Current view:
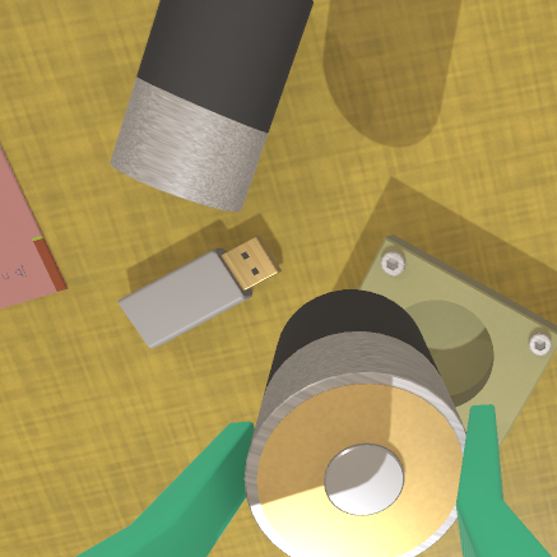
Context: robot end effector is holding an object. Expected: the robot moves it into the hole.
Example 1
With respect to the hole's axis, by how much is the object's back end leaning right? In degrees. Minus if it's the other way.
12
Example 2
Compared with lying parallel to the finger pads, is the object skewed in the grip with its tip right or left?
Left
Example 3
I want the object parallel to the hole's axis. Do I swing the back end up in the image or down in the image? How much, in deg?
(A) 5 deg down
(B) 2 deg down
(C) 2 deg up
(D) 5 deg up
D
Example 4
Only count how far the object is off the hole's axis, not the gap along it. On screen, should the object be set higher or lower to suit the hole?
lower
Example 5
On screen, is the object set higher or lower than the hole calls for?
higher
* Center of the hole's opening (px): (437, 355)
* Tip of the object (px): (353, 359)
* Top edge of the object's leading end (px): (348, 289)
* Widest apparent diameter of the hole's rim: 114 px
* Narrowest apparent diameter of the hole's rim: 109 px
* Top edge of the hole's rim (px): (435, 300)
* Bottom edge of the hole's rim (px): (439, 409)
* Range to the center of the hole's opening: 21.1 cm
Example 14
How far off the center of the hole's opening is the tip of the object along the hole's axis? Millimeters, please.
Unclear when looking along the axis: probably 32 to 54 mm. A look from the side would help.
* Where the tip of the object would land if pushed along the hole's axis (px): (385, 325)
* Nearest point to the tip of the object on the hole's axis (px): (420, 398)
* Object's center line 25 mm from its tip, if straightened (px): (327, 388)
